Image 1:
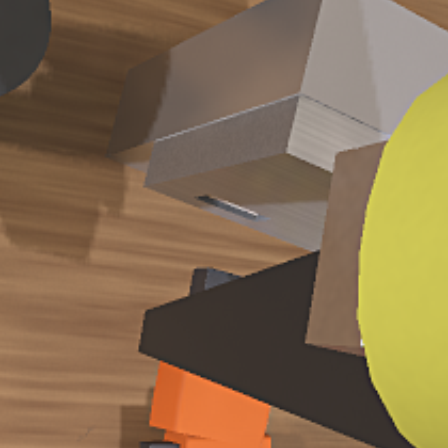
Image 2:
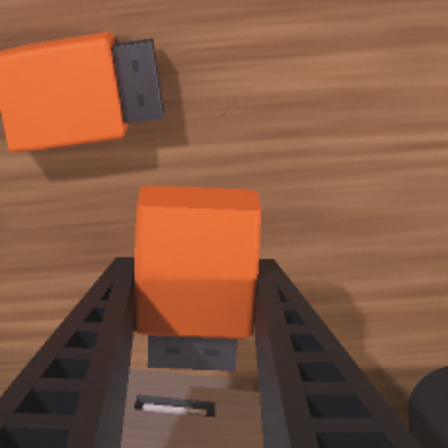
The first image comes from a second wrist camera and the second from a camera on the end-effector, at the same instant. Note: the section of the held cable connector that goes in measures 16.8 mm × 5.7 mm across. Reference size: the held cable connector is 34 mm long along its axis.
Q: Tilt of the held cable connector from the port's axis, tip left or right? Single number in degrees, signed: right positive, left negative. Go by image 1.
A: -3
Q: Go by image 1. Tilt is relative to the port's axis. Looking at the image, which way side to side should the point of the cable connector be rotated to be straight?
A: Right
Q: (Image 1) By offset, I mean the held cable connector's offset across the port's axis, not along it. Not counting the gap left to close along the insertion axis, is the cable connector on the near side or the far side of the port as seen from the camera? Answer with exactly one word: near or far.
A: near
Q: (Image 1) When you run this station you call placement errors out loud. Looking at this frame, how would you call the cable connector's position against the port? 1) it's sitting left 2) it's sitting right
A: 2
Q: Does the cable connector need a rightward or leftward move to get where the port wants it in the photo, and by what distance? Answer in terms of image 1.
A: Leftward, 3.9 mm
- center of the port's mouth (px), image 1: (232, 208)
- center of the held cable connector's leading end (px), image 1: (235, 276)
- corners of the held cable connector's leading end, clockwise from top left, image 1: (193, 268), (208, 266), (276, 285), (259, 286)
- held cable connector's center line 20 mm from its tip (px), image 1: (217, 371)
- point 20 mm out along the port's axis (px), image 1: (211, 295)
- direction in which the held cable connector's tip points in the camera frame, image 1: [0.20, -0.98, 0.07]
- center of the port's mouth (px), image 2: (175, 405)
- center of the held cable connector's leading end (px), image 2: (191, 362)
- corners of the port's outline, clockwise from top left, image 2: (136, 394), (215, 402), (215, 417), (133, 409)
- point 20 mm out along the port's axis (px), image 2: (183, 322)
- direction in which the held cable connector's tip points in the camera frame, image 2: [-0.04, 0.91, 0.40]
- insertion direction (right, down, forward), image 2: [-0.09, 0.91, 0.39]
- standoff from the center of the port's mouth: 16.7 mm
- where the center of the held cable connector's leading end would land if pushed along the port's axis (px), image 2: (183, 433)
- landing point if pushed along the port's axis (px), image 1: (253, 200)
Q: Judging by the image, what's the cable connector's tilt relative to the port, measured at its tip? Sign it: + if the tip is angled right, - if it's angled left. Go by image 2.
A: 3°
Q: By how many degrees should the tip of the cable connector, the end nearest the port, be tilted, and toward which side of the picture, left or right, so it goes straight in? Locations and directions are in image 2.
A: 3° to the left
